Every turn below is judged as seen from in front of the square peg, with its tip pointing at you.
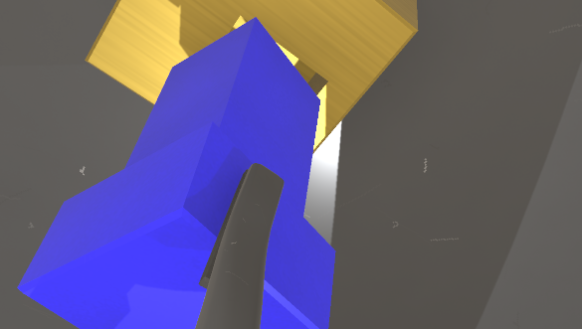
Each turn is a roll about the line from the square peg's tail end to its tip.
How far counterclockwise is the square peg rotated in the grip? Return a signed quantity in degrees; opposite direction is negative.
20
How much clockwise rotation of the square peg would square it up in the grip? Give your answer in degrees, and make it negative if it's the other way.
20
